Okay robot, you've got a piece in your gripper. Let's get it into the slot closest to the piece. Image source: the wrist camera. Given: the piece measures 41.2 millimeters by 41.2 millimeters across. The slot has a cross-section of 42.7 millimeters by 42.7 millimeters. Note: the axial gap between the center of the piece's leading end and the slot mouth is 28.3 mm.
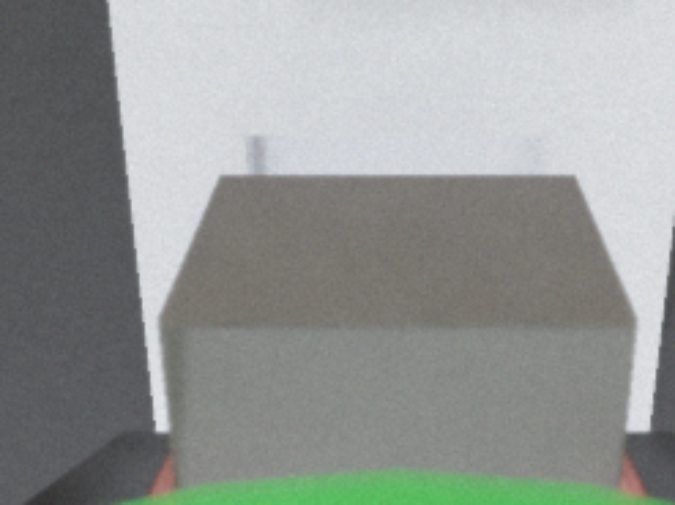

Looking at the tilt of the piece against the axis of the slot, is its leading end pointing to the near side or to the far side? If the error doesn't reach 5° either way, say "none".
none
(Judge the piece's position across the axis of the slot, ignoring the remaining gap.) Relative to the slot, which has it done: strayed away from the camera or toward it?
toward
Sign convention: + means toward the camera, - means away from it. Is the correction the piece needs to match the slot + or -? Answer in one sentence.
The correction is -.
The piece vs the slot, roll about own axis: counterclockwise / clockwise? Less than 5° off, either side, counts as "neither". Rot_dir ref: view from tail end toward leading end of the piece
neither
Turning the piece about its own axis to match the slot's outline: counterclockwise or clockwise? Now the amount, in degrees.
0.0°
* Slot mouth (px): (397, 274)
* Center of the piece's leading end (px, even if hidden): (397, 331)
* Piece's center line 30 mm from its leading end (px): (397, 468)
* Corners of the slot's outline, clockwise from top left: (244, 135), (549, 135), (533, 398), (261, 398)
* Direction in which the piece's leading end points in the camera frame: [0.00, -0.44, 0.90]
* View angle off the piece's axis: 27.1°
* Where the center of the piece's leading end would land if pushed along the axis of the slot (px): (397, 243)
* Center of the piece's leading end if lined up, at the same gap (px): (396, 366)
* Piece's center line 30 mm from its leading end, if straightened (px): (397, 468)
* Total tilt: 0.0°
